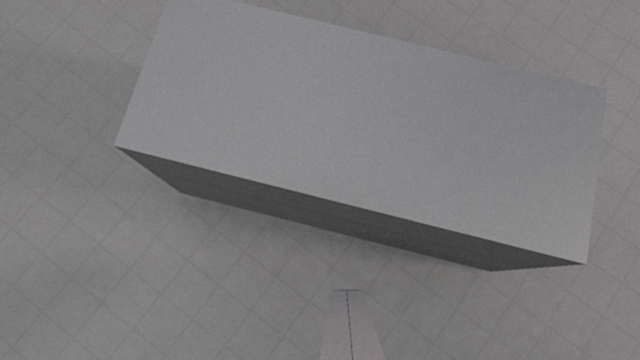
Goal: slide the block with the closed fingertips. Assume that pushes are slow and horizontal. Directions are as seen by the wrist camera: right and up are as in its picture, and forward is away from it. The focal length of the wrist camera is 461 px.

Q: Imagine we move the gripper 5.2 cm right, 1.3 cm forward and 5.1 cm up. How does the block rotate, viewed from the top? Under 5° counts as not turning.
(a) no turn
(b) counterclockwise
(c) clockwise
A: b

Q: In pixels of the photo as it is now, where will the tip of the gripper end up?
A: [505, 128]

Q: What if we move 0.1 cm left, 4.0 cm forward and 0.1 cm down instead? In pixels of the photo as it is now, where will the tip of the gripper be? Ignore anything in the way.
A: [335, 274]

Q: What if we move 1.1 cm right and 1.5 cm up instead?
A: [384, 248]

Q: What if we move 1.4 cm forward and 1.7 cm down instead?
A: [343, 343]

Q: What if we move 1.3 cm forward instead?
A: [343, 289]

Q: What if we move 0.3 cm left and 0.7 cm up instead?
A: [336, 275]

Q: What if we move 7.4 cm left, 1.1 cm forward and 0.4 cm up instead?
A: [107, 279]
